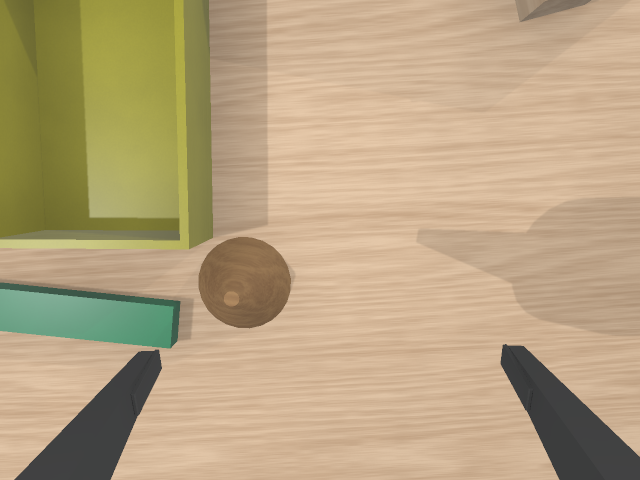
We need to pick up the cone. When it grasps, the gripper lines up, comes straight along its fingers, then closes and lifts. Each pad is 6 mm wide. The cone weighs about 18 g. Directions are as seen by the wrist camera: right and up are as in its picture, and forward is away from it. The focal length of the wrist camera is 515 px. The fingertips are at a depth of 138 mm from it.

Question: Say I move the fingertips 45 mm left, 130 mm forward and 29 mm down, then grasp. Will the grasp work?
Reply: No.

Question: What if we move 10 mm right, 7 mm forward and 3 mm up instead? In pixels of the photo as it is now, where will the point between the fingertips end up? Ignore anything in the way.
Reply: (364, 339)

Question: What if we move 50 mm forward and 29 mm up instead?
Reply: (327, 245)
